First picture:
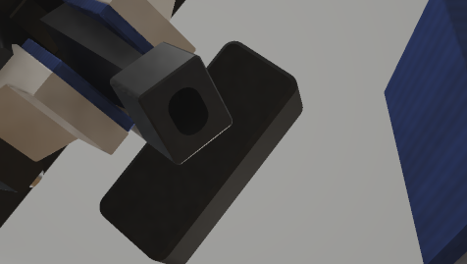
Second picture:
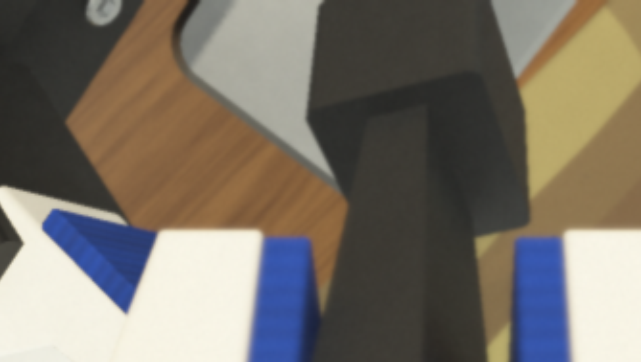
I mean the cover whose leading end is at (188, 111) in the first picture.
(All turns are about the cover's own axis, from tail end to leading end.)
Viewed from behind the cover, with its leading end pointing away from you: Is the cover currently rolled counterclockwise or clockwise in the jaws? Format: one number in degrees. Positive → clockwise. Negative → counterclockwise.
-17

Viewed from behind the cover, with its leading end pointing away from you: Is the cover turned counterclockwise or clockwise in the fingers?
Counterclockwise
